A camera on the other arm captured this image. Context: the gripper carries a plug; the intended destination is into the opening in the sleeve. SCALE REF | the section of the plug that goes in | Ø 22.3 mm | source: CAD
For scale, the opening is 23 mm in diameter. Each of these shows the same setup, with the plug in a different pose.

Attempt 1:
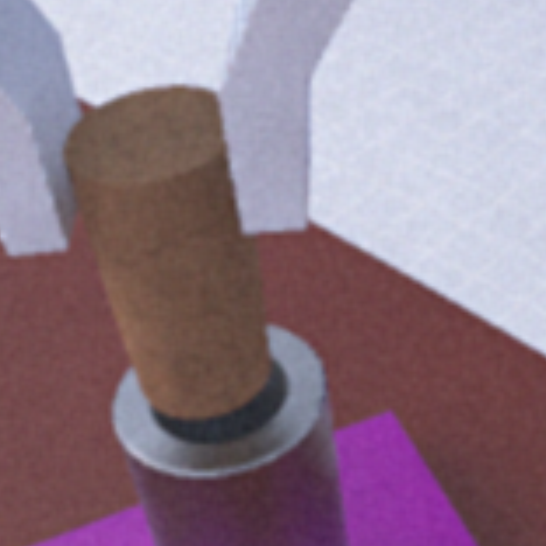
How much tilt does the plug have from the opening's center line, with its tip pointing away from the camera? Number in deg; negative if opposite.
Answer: 0
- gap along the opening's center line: 10.0 mm

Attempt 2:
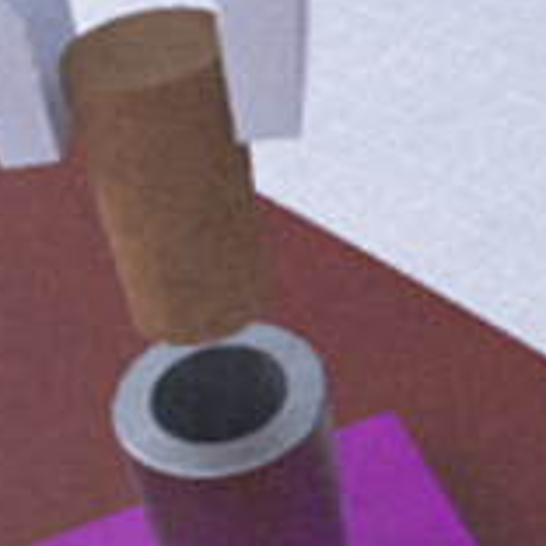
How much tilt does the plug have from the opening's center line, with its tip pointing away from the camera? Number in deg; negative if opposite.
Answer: -2
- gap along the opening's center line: 19.4 mm
